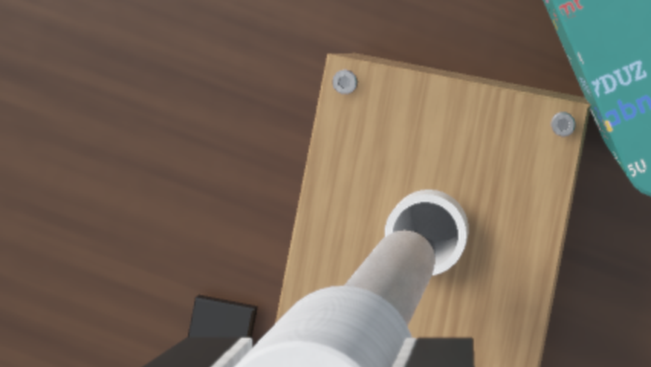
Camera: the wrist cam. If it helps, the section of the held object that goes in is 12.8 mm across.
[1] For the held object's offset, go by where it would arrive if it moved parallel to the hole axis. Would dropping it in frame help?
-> No
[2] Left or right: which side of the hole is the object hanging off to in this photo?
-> left
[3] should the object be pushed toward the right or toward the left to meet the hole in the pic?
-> toward the right
